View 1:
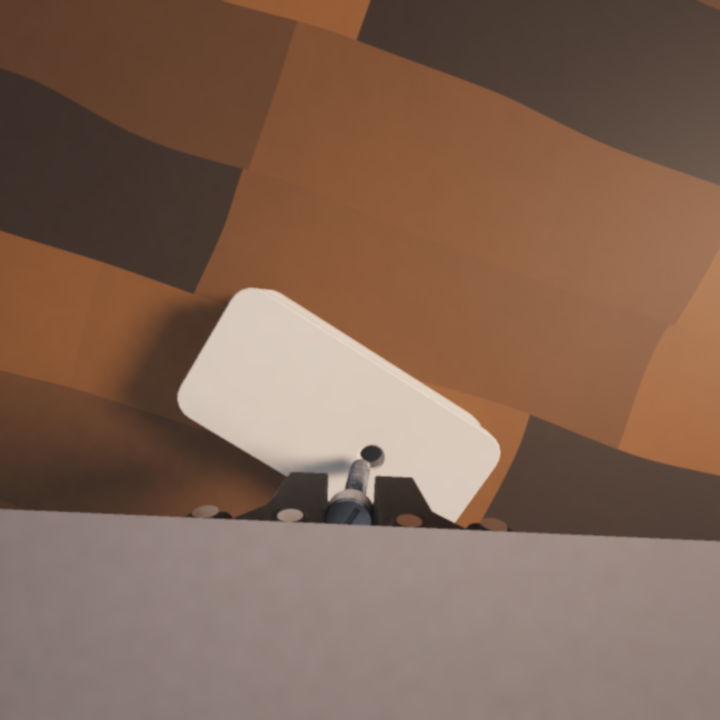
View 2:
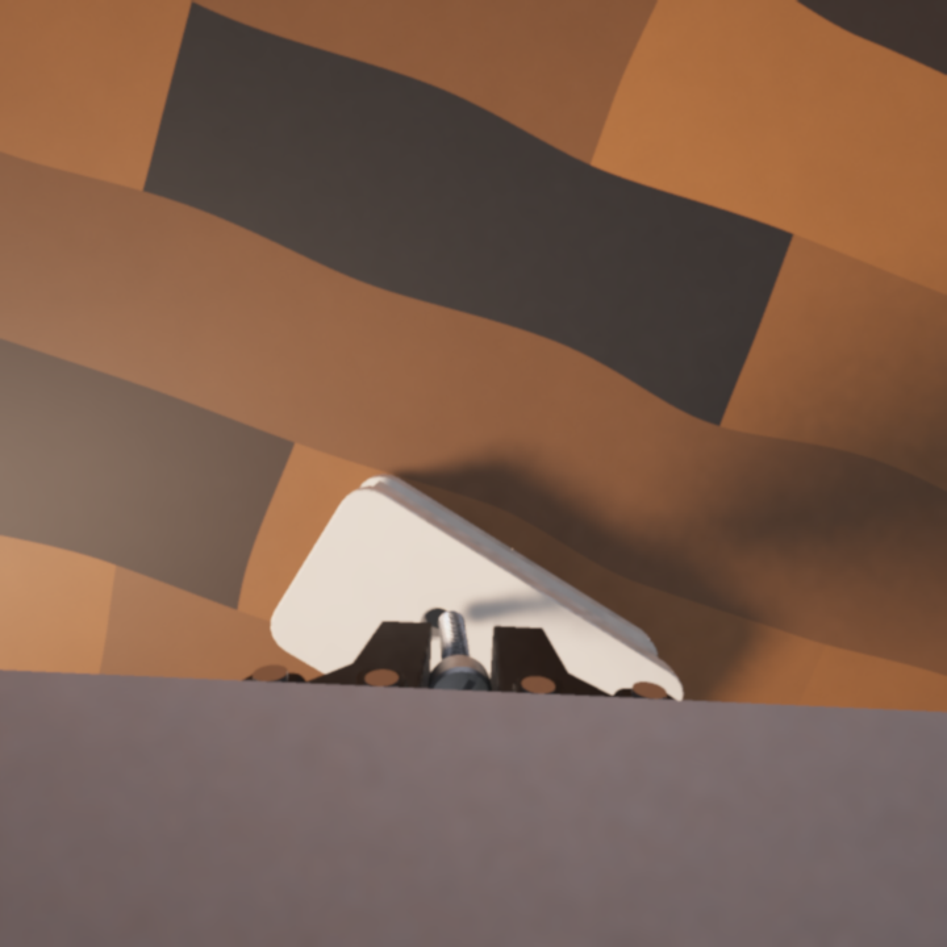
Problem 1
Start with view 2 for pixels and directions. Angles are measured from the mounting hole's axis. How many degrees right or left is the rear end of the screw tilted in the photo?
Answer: 5° right.
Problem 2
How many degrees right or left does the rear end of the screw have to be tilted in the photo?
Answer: 5° left.
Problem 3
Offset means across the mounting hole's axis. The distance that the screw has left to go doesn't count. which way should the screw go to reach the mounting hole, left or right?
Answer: left
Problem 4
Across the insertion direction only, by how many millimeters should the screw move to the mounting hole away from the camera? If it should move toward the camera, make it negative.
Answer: +2.4 mm
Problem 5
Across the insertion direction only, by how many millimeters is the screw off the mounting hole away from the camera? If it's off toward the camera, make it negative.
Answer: -2.4 mm
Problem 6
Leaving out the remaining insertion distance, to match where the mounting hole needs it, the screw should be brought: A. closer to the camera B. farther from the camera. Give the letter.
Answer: B
